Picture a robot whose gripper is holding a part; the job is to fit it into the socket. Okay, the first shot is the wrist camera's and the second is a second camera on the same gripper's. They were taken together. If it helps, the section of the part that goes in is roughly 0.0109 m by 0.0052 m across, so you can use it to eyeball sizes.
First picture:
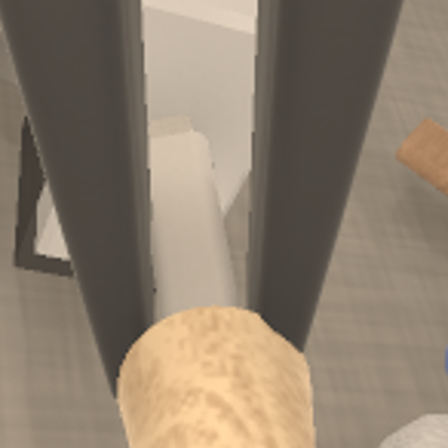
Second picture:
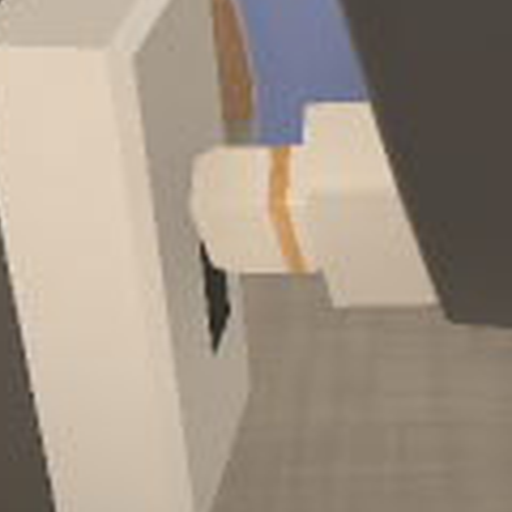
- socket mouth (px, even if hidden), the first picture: [176, 190]
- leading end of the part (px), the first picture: [174, 144]
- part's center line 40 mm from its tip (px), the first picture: [217, 411]
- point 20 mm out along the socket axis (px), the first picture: [183, 310]
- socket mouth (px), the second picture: [215, 277]
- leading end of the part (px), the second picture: [204, 213]
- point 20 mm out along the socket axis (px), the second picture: [455, 286]
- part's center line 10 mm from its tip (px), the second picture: [331, 209]
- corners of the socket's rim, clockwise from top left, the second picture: [217, 194], [230, 313], [213, 359], [198, 237]
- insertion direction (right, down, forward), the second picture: [-1.00, -0.04, 0.02]
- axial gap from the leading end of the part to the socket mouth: 0.6 mm
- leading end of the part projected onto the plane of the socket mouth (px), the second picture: [195, 213]
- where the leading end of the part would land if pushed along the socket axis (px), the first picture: [174, 141]
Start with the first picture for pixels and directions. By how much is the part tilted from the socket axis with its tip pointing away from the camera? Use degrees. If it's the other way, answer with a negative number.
1
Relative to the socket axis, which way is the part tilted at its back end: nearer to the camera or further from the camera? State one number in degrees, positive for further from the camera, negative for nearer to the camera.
-1
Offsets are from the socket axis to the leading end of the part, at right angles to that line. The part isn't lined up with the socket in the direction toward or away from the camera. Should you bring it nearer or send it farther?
Farther
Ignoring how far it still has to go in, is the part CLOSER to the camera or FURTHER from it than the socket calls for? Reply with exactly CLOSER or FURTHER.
CLOSER
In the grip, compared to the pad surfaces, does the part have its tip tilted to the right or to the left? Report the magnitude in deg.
left, 7 degrees
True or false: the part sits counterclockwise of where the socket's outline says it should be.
True.
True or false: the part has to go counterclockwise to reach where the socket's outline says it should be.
False.
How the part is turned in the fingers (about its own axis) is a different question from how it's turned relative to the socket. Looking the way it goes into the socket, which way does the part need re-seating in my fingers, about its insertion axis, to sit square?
Clockwise
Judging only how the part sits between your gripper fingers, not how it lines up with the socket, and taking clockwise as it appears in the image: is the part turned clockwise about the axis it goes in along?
No
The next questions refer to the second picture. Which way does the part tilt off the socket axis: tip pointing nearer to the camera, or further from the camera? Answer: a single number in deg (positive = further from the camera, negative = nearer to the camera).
-2
